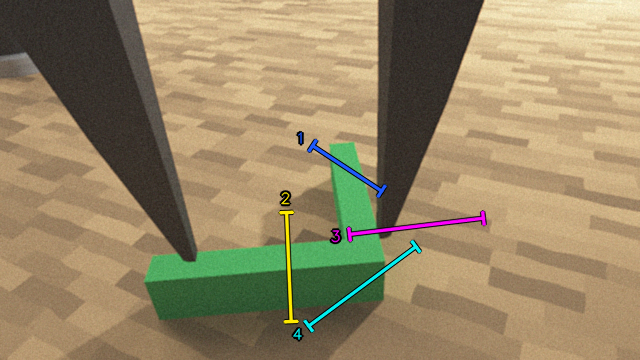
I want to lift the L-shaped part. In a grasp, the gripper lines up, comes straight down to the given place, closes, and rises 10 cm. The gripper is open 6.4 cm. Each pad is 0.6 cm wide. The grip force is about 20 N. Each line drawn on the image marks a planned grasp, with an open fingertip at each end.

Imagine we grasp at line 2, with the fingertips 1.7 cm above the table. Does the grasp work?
Yes.

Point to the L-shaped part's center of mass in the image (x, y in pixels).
[310, 239]
